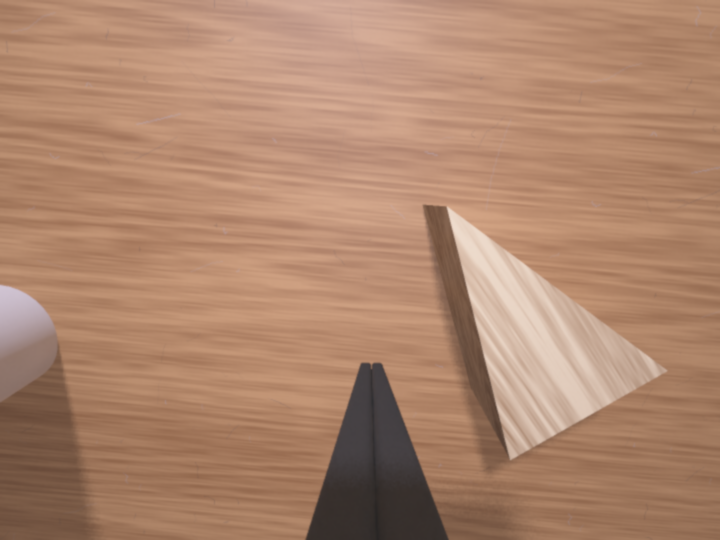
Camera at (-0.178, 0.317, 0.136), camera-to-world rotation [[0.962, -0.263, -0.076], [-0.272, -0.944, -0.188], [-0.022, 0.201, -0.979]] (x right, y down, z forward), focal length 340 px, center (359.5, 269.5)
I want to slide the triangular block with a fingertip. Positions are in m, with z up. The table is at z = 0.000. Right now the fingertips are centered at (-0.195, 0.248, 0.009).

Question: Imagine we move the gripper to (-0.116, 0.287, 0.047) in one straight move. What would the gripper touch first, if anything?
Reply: The triangular block
